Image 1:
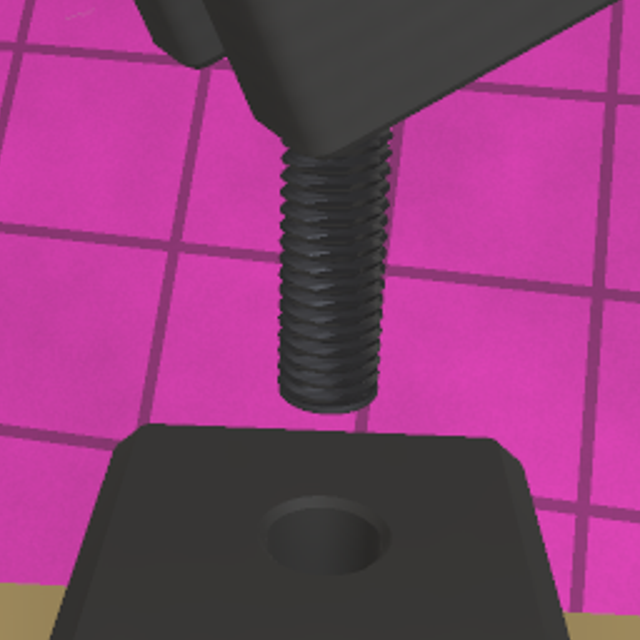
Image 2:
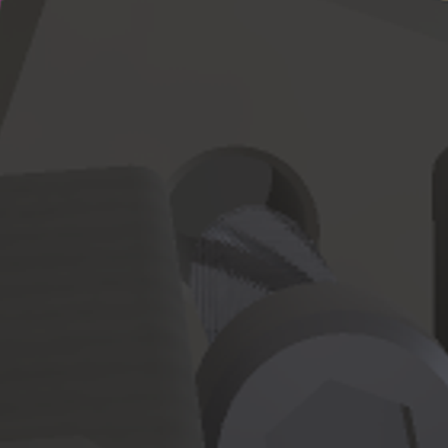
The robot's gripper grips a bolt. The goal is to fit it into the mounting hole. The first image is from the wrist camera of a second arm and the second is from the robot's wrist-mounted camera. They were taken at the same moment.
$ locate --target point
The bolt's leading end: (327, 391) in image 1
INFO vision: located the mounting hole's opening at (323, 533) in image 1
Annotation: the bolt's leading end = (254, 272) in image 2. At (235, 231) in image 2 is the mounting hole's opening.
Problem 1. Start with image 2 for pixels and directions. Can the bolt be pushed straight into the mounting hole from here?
Yes. It's lined up and straight, so slide it straight in.
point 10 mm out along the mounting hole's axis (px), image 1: (329, 391)
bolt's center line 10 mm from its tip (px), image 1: (333, 231)
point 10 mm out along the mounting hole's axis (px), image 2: (253, 269)
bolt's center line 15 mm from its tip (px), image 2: (288, 345)
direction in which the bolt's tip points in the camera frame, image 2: [-0.02, 0.08, 1.00]
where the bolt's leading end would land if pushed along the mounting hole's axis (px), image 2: (236, 233)
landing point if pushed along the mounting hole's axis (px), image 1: (322, 534)
